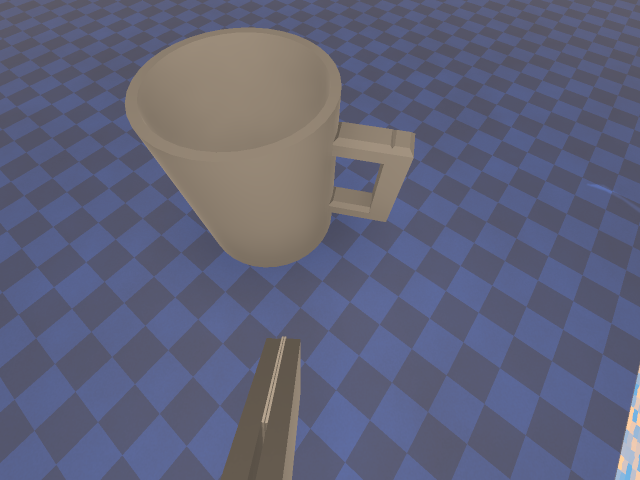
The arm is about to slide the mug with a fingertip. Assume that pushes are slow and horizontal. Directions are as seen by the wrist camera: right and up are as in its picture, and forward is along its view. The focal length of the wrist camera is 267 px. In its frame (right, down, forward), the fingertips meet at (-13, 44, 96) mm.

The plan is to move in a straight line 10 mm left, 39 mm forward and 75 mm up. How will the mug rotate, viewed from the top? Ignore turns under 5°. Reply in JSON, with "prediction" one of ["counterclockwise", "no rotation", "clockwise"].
{"prediction": "no rotation"}

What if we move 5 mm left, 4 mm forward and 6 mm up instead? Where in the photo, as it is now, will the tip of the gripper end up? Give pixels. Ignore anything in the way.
(272, 340)

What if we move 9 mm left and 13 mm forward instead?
(267, 347)

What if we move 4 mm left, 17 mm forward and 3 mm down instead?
(281, 349)

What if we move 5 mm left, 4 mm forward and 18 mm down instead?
(273, 405)

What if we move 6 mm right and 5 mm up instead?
(302, 346)
